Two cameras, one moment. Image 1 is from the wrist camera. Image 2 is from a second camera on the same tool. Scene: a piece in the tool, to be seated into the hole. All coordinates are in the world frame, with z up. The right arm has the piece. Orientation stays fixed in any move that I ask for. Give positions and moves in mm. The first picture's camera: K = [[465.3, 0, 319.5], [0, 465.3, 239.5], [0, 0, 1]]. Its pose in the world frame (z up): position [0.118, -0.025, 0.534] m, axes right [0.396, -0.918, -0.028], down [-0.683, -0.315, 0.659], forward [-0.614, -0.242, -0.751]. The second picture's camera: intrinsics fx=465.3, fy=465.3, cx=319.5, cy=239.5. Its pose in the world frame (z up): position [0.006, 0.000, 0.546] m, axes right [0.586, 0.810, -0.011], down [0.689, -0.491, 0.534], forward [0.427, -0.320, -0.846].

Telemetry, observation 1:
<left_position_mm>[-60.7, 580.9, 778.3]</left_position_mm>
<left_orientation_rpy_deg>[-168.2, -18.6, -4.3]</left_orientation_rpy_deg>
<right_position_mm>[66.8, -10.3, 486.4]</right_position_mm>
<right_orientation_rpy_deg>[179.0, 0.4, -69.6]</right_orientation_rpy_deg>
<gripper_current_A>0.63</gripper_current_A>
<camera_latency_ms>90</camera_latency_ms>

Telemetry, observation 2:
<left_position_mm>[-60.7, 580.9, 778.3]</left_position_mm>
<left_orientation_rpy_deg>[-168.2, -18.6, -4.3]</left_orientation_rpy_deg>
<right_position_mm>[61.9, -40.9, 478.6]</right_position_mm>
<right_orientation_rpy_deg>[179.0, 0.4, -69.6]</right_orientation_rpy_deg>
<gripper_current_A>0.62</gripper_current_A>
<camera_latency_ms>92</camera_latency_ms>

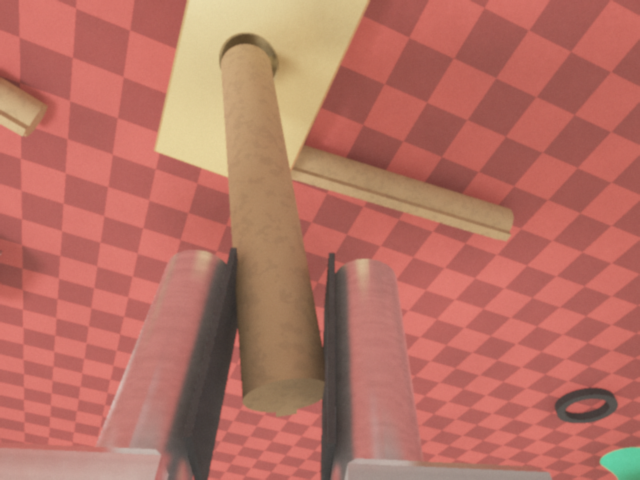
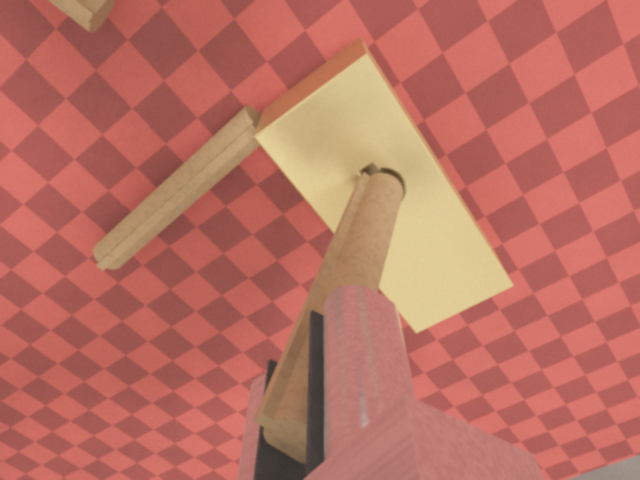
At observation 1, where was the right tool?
[66.8, -10.3, 486.4]
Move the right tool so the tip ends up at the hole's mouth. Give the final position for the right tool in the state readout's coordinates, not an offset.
[62.3, -41.2, 476.7]
